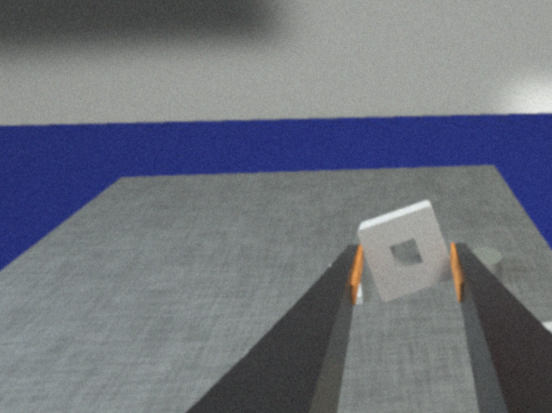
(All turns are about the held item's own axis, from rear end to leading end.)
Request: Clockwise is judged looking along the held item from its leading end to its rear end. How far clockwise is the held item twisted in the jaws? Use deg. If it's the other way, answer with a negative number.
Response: 19

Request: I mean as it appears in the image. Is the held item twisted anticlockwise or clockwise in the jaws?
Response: Anticlockwise

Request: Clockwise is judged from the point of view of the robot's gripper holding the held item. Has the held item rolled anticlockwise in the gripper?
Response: Yes

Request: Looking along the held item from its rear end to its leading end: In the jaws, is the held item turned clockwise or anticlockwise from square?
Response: Anticlockwise
